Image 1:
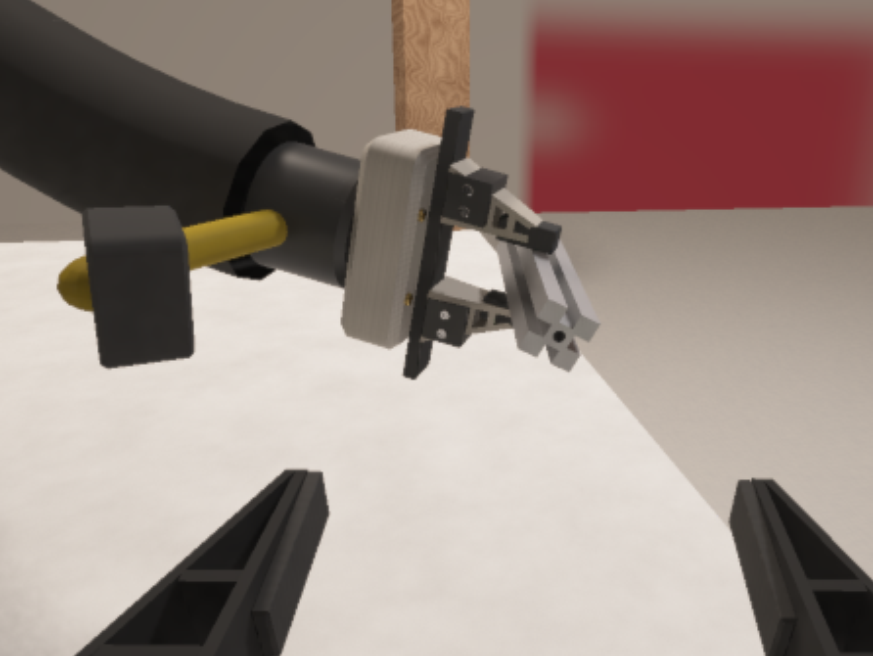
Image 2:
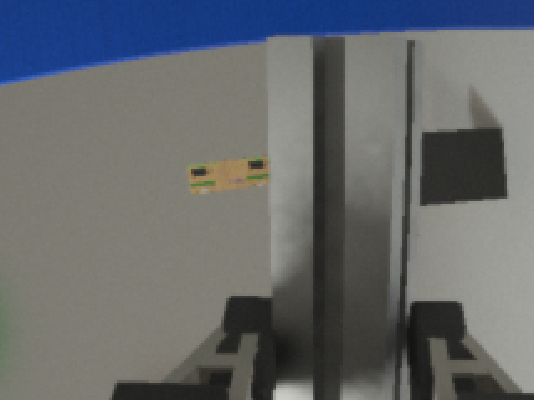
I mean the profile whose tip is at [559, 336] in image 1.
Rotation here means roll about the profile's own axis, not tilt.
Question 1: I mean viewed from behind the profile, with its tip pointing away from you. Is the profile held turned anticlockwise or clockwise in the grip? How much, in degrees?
Anticlockwise, 18 degrees

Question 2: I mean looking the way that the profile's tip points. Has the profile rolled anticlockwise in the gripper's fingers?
Yes
